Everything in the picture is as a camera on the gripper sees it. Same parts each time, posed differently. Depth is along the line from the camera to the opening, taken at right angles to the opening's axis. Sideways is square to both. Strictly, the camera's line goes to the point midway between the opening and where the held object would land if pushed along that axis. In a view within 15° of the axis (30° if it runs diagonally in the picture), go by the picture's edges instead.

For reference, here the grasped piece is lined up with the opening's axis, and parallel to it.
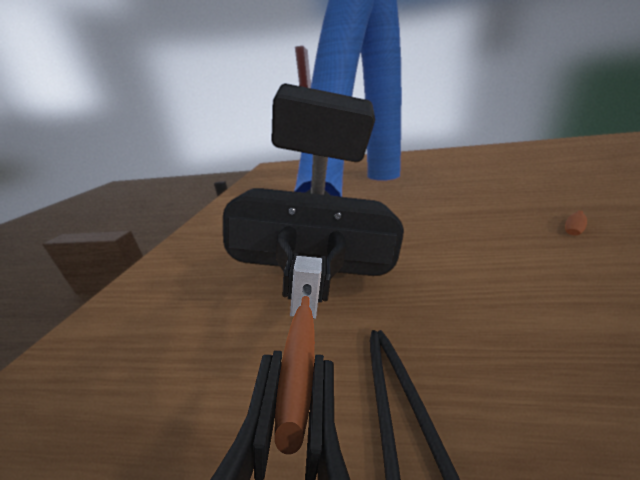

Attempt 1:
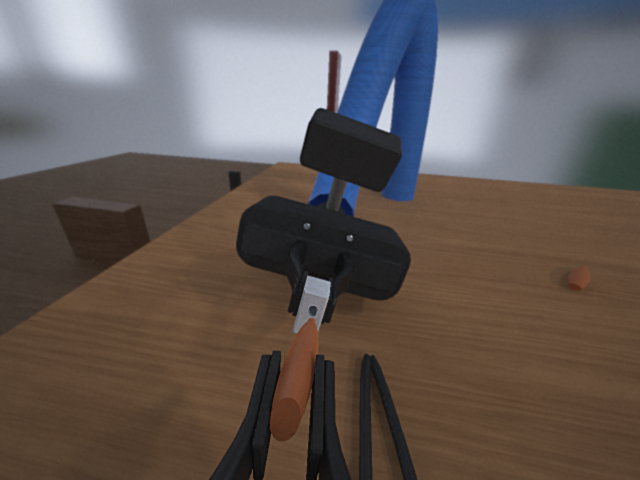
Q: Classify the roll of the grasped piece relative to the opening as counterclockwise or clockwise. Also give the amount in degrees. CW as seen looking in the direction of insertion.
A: 0 degrees
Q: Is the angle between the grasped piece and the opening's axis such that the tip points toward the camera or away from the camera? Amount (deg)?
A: away, 14 degrees

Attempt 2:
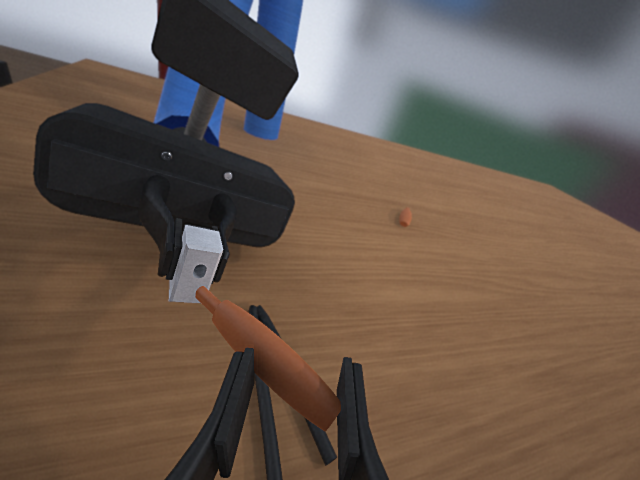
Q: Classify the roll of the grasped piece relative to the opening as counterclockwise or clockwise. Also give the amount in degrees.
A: counterclockwise, 11 degrees
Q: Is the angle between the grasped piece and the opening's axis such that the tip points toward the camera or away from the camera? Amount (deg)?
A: toward, 14 degrees
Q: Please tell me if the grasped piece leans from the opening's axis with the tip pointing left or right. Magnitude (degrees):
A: left, 32 degrees

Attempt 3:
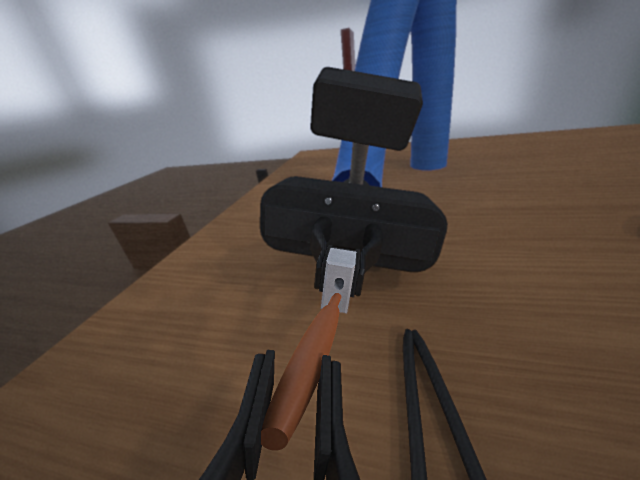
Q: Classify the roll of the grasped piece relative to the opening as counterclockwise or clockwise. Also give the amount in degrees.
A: clockwise, 27 degrees
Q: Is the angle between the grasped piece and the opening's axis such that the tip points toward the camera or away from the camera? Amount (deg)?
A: toward, 4 degrees
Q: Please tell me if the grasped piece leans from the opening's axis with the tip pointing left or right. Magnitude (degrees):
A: right, 9 degrees

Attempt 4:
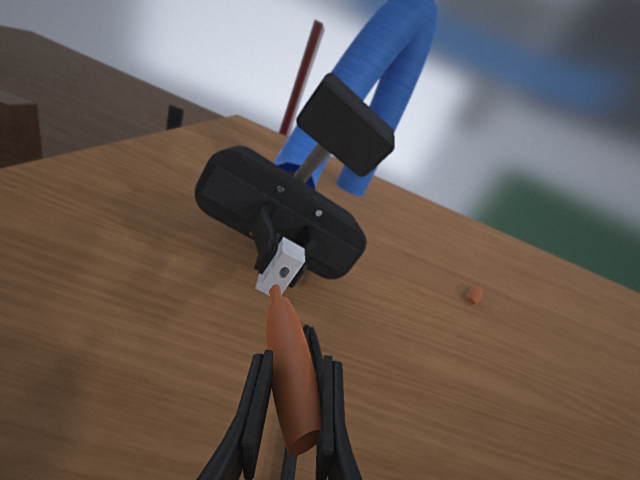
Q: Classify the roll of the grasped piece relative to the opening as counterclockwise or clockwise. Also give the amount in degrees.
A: clockwise, 3 degrees
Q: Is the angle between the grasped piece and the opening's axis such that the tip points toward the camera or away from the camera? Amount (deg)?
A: toward, 5 degrees
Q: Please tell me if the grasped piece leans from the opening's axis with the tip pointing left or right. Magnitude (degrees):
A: left, 12 degrees

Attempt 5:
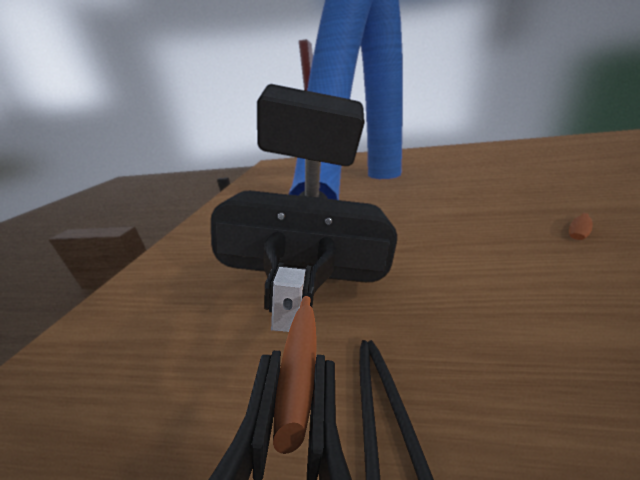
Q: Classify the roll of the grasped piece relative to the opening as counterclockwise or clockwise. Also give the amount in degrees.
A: clockwise, 17 degrees
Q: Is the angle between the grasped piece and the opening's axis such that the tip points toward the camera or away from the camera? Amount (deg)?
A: away, 1 degree
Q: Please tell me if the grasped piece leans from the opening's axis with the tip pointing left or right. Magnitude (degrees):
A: left, 1 degree

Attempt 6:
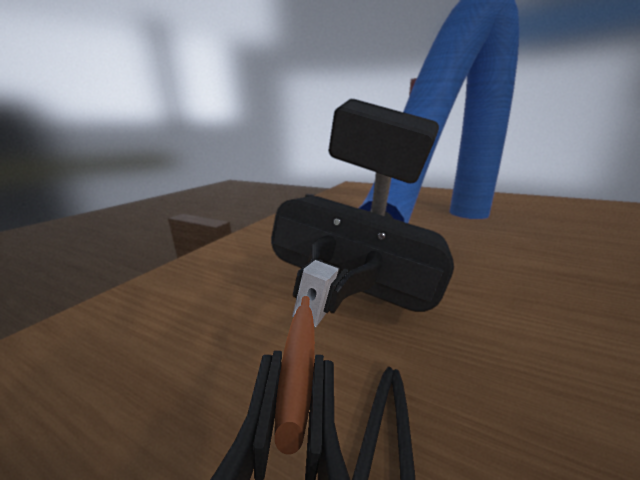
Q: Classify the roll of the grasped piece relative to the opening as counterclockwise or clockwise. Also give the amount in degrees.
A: counterclockwise, 7 degrees
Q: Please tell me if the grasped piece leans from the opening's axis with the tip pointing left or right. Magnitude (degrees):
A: left, 19 degrees

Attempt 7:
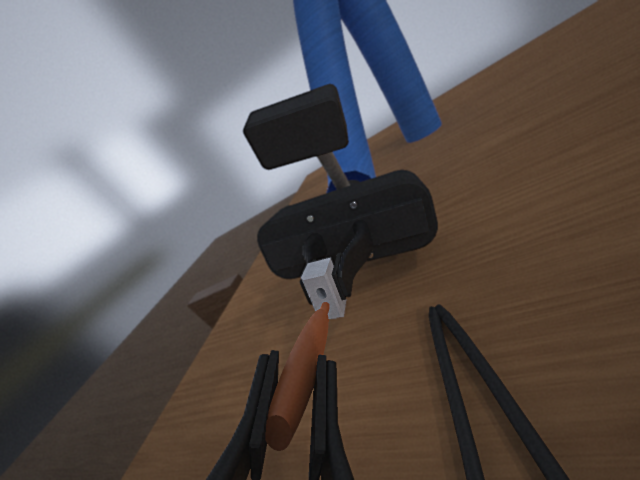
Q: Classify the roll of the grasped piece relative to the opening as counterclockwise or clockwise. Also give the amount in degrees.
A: clockwise, 26 degrees
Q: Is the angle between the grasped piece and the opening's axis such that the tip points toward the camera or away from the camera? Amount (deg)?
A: away, 7 degrees
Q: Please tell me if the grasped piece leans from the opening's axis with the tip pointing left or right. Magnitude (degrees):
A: right, 3 degrees
